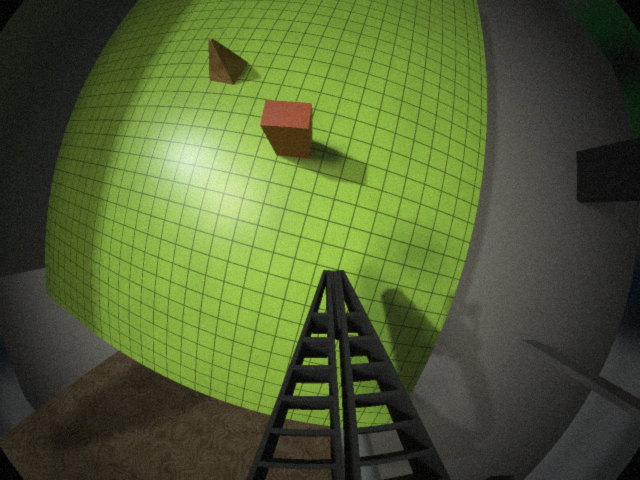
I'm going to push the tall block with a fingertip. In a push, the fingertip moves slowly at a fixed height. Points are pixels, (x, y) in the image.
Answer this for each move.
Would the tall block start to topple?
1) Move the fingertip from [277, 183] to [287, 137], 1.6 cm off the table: No
